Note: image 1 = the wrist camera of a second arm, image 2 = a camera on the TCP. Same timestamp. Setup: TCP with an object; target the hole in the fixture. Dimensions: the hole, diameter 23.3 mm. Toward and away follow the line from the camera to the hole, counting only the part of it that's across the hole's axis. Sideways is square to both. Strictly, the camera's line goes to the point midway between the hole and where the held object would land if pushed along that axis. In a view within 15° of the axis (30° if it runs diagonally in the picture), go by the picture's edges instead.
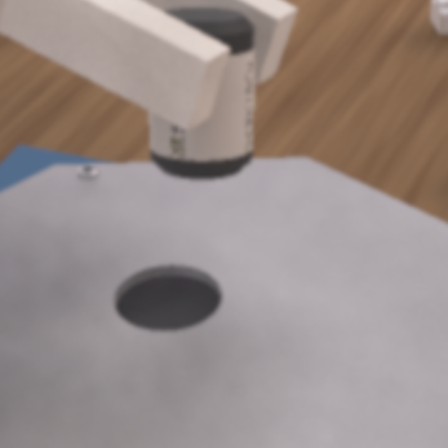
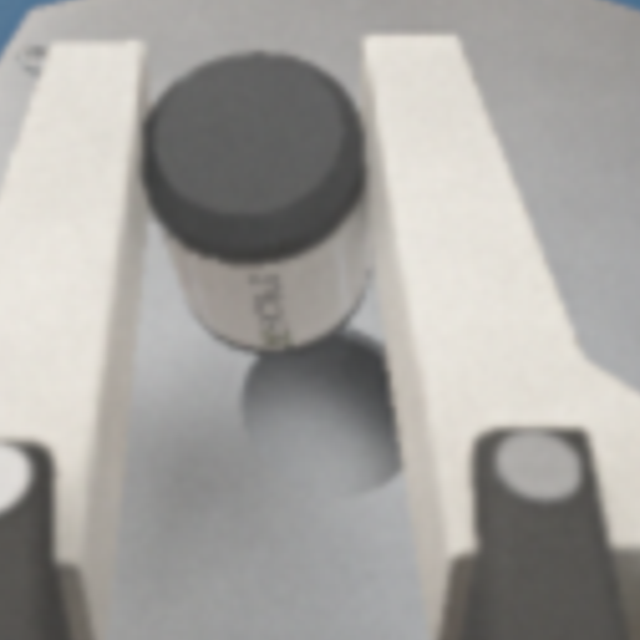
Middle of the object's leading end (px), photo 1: (201, 168)
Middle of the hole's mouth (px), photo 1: (168, 297)
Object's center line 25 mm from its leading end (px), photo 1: (201, 35)
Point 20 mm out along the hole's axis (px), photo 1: (160, 215)
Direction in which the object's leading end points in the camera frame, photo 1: [-0.01, 0.85, 0.53]
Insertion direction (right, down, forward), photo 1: [0.03, 0.68, 0.73]
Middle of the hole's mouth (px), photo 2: (332, 405)
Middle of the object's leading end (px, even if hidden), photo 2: (277, 274)
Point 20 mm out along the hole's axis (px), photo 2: (368, 332)
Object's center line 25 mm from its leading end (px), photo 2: (252, 154)
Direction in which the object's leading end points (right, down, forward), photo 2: [0.10, 0.53, 0.84]
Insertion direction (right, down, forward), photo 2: [-0.15, 0.60, 0.79]
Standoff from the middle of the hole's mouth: 2.54 cm
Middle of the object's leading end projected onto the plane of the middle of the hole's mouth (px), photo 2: (245, 375)
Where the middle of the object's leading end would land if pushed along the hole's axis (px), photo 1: (207, 272)
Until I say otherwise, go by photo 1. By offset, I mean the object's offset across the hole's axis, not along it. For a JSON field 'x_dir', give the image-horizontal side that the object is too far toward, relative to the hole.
right
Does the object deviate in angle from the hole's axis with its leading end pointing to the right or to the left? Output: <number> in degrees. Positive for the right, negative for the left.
-3.3
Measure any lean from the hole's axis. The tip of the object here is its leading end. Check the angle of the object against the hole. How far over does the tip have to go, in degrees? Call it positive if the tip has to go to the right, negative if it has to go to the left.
+3.3°
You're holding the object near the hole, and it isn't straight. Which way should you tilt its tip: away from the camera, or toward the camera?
away
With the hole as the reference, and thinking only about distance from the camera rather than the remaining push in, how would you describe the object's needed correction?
Closer to the camera
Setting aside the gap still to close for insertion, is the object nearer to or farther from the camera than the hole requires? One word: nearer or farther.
farther
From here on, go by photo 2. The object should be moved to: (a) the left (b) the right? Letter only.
b
